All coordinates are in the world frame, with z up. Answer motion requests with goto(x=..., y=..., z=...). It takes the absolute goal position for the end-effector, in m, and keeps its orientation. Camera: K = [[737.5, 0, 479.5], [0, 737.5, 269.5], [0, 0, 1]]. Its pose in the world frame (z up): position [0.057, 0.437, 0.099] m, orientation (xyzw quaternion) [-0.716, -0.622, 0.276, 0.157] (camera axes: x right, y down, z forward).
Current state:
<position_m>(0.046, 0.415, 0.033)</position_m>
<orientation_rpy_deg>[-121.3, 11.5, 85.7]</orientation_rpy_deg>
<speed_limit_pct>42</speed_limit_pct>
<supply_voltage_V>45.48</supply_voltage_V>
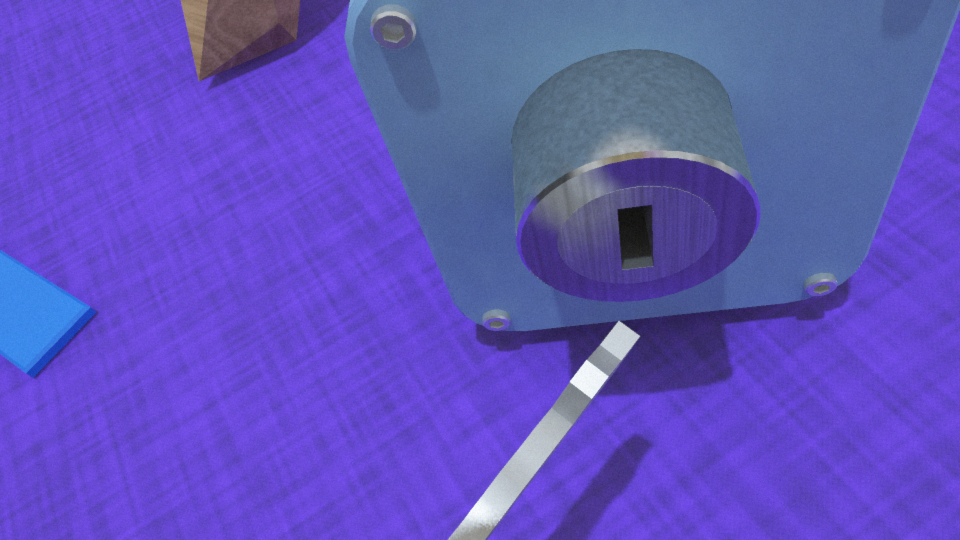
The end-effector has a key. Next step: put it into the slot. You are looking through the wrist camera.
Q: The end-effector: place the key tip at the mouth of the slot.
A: goto(x=0.039, y=0.417, z=0.038)
